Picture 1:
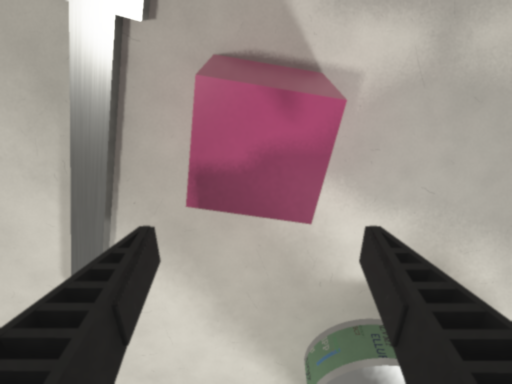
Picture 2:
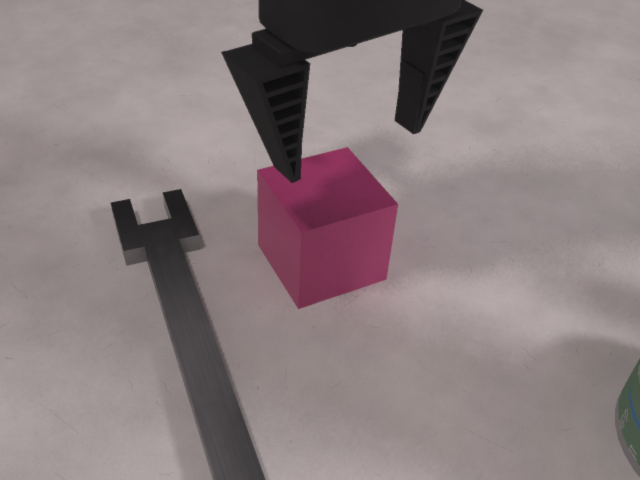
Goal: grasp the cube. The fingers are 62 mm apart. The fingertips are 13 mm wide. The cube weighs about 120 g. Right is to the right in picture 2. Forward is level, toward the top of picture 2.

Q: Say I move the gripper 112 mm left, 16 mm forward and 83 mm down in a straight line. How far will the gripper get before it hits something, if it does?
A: About 54 mm
